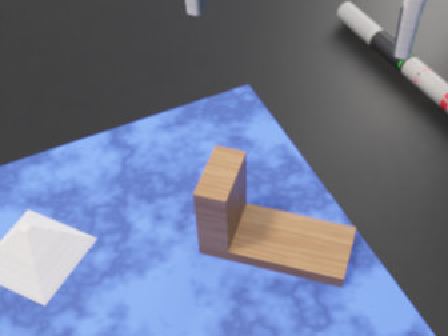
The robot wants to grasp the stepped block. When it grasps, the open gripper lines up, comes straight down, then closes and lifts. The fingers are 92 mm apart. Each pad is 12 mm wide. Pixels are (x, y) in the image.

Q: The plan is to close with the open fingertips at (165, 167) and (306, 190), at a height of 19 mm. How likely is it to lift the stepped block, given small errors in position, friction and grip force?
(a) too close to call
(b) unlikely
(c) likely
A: b
